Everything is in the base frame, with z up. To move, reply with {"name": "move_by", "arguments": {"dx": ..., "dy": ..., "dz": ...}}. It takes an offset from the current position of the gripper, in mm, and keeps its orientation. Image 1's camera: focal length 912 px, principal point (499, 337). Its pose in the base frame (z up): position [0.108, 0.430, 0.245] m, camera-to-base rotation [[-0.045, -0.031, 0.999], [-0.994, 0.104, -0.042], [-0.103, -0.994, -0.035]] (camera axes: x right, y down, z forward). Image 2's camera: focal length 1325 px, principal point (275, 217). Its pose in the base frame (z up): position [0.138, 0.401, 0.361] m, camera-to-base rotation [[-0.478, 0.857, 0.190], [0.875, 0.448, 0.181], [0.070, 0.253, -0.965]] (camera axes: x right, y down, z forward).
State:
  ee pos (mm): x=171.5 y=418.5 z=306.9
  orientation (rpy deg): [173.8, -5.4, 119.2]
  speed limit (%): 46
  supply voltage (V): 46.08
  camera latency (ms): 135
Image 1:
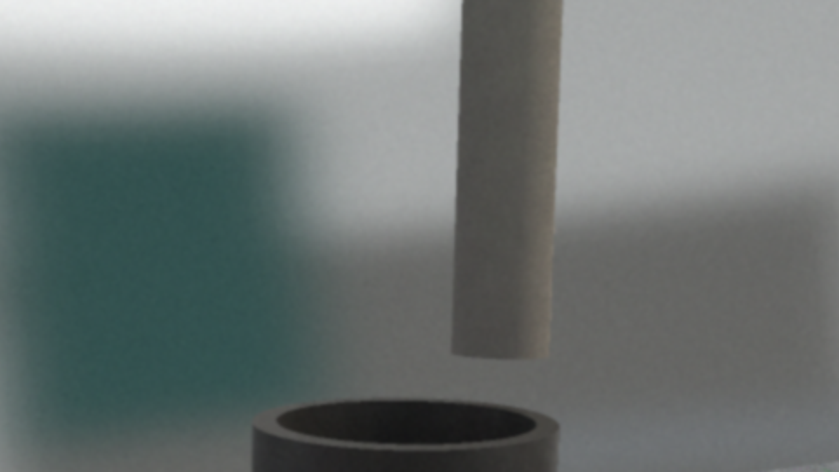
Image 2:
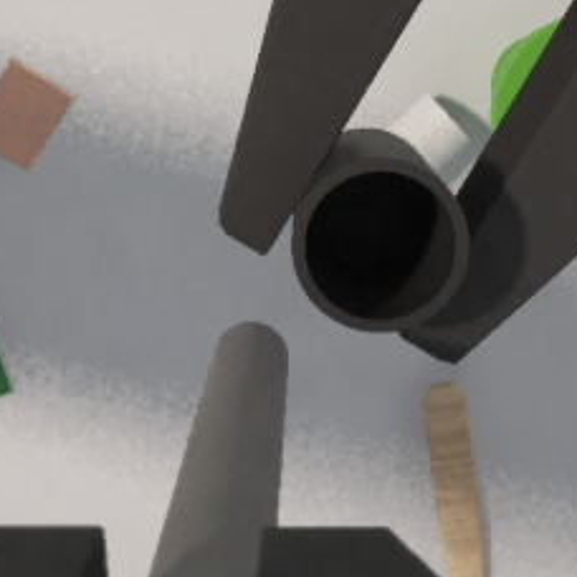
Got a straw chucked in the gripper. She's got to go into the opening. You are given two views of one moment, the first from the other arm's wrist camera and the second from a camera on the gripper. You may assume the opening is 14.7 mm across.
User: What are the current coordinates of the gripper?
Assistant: x=171.5 y=418.5 z=306.9
